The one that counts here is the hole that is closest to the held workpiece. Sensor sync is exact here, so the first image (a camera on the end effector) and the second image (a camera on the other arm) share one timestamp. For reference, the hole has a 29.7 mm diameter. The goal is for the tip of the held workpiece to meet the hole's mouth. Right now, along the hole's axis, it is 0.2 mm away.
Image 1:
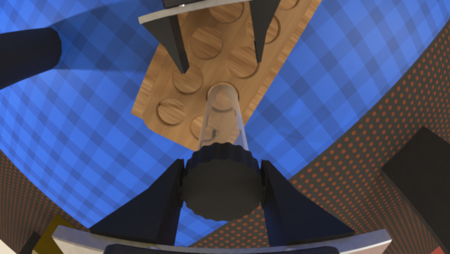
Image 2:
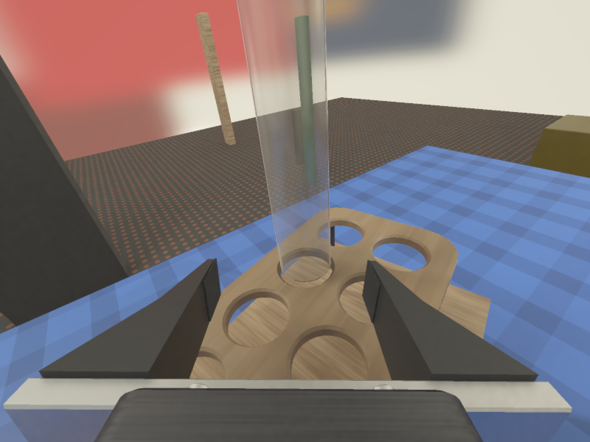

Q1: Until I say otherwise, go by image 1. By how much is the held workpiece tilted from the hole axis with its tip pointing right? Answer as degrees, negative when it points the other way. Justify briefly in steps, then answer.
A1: Tip at (222, 98)
50 mm back along its center line: (222, 117)
If it were straight, that would be at (222, 117)
The difference has a component of 0.2 px right
At about 1.34 px/mm, that's 0.2 / 1.34 = 0.1 mm
Its rear end leans asin(0.1 / 50) = 0° that way
Final answer: 0
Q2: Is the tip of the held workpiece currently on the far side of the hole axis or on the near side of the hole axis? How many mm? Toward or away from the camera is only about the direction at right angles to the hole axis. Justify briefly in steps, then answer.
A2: Image 1: tip at (222, 98), hole at (222, 97)
Image 2: tip at (305, 264), hole at (305, 265)
Let g be the gap along the axis, d the offset away from image 1's camera, and s the offset to the right in image 1
s ≈ 0.0 mm
In image 1 it looks 0.8 mm out along the axis: 0.29 g + 0.96 d = 0.8
In image 2 it looks 0.7 mm out along the axis: 0.73 g + 0.67 d + 0.14 s = 0.7
Solving: g = 0.3 mm, d = 0.8 mm
Final answer: 0.8 mm to the far side
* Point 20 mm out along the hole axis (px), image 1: (222, 104)
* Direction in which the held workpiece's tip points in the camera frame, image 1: [-0.01, -0.41, 0.91]
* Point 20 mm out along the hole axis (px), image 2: (303, 237)
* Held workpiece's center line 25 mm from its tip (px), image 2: (302, 228)
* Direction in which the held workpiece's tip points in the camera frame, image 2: [0.09, 0.83, 0.55]
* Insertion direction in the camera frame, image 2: [0.09, 0.83, 0.54]
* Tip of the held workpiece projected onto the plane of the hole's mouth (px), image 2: (305, 264)
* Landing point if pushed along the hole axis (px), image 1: (222, 98)
